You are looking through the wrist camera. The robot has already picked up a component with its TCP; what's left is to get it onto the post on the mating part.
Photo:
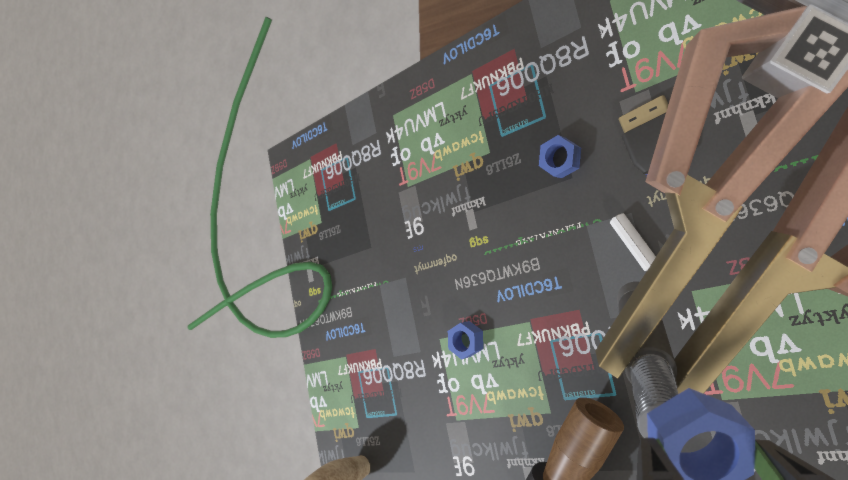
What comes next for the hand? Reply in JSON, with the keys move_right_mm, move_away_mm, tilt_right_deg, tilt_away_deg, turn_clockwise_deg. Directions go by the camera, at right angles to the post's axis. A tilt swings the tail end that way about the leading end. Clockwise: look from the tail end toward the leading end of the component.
{"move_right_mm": -5.8, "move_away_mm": 3.5, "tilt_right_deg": -14, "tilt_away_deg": -6, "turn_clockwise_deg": 0}

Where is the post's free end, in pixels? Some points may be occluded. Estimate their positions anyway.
[662, 426]

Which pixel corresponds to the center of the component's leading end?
[688, 429]

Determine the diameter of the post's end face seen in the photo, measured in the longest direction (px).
49

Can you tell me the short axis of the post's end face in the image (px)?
40

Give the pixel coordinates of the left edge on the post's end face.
[638, 428]

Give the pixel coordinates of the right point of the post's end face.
[686, 423]

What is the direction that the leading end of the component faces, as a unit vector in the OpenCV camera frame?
[0.03, -0.26, 0.97]

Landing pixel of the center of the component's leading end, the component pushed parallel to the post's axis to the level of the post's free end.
[683, 411]
